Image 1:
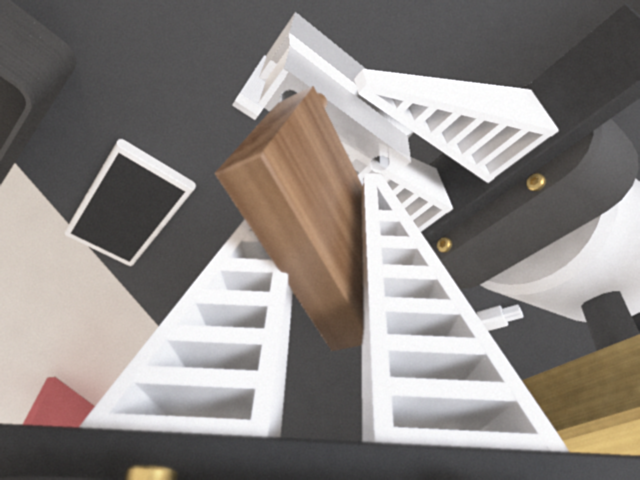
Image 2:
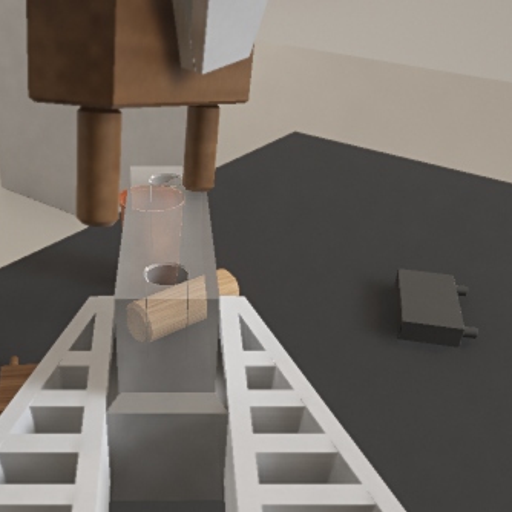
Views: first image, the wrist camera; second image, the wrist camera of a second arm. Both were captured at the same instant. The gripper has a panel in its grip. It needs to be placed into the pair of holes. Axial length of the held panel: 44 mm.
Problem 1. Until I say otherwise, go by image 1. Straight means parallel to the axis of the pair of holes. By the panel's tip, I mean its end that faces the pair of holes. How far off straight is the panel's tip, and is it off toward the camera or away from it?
10°, away from the camera

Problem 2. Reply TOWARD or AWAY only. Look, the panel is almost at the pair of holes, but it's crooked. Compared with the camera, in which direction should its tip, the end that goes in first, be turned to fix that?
TOWARD

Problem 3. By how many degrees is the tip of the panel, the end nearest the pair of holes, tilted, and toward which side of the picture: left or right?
8° to the right

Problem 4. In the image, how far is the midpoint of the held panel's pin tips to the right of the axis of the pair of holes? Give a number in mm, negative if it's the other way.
1.9

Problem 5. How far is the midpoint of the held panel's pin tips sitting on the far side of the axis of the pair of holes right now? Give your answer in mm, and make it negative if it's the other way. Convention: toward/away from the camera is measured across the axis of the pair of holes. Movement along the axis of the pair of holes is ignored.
3.2

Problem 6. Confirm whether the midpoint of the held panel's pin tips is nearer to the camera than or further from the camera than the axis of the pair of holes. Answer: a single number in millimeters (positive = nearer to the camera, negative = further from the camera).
-3.2

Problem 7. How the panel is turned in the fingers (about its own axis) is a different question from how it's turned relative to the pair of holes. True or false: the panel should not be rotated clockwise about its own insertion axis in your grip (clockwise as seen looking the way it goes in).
False

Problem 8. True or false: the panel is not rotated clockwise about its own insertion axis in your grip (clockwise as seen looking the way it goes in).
True

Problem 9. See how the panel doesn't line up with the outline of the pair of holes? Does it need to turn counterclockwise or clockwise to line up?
counterclockwise
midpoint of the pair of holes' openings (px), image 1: (337, 133)
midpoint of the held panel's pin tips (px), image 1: (344, 153)
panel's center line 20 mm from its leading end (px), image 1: (329, 194)
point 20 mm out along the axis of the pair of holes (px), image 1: (334, 186)
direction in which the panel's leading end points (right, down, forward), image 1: [0.20, -0.56, 0.80]
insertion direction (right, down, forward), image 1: [0.06, -0.71, 0.70]
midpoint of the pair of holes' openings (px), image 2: (167, 220)
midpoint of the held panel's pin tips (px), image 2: (154, 204)
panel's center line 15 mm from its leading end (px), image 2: (162, 61)
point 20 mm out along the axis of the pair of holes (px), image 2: (167, 41)
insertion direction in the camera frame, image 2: [0.00, 0.81, 0.59]
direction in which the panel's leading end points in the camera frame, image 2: [-0.06, 0.91, 0.40]
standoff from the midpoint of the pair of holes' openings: 3.5 mm
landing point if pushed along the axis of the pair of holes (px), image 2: (155, 232)
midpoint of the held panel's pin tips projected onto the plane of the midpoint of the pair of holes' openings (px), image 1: (345, 145)

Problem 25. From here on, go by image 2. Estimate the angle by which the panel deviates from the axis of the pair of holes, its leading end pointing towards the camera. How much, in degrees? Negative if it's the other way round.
13

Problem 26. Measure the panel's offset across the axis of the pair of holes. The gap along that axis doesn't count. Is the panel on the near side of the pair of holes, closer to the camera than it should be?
Yes
